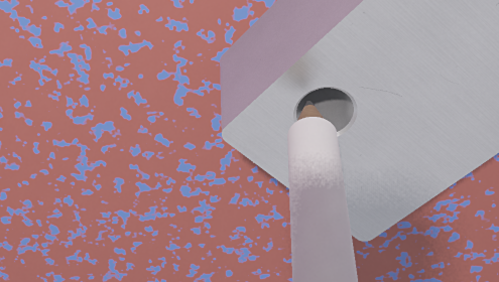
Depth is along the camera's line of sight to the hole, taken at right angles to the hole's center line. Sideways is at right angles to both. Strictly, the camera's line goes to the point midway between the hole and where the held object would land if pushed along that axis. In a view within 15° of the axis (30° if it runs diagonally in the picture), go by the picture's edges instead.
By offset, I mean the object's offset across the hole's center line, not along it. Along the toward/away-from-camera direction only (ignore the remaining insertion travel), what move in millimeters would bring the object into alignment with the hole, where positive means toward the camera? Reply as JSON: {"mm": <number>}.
{"mm": -9.0}

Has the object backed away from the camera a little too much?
No

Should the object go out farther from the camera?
Yes

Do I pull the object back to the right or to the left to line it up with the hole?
right

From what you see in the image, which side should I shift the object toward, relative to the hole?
The right

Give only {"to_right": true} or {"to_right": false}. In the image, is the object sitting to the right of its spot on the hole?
{"to_right": false}

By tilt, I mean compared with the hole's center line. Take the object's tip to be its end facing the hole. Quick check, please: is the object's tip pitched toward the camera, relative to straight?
Yes

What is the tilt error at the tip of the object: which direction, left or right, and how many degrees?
Right, 5°
